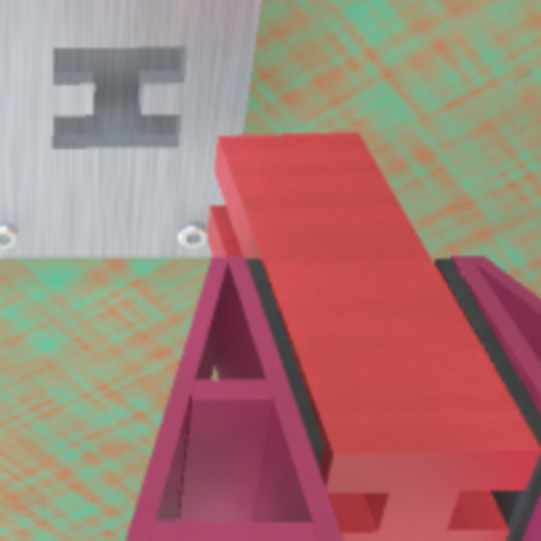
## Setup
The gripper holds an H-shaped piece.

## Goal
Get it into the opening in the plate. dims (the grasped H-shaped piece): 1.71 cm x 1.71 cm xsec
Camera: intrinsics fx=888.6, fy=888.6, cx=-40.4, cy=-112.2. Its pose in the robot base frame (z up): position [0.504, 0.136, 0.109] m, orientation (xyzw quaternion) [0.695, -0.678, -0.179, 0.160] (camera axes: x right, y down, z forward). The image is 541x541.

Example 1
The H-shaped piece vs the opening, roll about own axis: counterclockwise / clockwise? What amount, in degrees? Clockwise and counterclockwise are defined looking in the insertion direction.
0 degrees
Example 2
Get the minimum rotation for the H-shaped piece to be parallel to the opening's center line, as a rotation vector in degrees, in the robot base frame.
[-1, -1, 0]
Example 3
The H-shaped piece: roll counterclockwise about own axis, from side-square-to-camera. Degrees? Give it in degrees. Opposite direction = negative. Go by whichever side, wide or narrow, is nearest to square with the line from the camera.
-23
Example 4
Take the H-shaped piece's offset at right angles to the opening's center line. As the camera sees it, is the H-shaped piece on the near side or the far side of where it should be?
the far side
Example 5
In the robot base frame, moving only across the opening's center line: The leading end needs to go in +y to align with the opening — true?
yes
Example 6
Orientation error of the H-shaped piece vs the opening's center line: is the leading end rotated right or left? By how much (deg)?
2 degrees left
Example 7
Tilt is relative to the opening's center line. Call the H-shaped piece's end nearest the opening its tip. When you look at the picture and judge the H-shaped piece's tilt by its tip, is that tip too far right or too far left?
The tip is too far left.
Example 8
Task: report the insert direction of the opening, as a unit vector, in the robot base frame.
[0.00, 0.00, -1.00]
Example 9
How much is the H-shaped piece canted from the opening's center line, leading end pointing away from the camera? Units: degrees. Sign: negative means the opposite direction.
1
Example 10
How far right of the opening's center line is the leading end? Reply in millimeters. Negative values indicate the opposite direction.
17.0
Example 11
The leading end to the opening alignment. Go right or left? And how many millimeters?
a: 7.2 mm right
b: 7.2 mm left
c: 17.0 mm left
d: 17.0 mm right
c
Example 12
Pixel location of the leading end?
(279, 186)
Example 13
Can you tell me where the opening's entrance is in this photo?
(118, 99)
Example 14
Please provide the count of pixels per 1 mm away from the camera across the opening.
5.7
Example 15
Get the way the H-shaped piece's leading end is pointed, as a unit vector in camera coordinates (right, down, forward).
[0.01, -0.44, 0.90]
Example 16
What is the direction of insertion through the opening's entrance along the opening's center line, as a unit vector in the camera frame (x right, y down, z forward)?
[0.03, -0.47, 0.88]
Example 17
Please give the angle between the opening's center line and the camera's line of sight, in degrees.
42
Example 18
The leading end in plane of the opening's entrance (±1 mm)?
no
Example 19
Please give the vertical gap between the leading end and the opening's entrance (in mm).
11.2
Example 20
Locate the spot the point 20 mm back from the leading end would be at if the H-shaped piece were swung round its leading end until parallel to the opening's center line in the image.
(333, 329)
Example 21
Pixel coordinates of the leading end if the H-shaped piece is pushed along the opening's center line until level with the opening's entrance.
(256, 123)
